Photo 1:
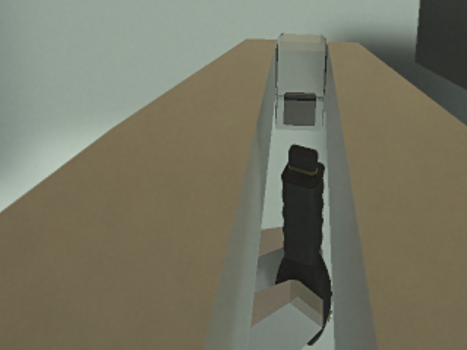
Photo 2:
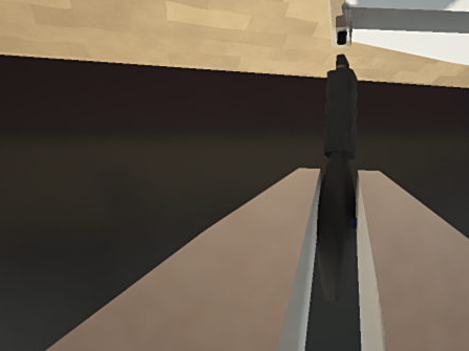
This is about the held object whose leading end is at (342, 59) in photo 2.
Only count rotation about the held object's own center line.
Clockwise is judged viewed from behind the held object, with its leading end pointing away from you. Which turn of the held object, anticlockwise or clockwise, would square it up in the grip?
Clockwise
